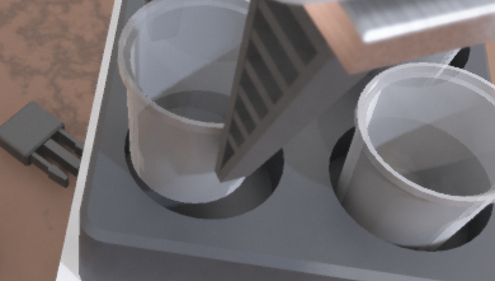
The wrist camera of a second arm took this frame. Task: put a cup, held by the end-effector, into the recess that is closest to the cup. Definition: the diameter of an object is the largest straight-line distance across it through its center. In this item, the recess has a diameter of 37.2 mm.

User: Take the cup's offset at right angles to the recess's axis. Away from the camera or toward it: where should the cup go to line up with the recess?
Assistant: Away from it
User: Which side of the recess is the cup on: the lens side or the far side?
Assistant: the lens side
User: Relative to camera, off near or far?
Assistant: Near
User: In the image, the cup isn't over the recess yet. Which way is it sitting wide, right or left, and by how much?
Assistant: Left, 3 mm
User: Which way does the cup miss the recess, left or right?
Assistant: left
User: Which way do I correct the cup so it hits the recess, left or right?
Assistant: right
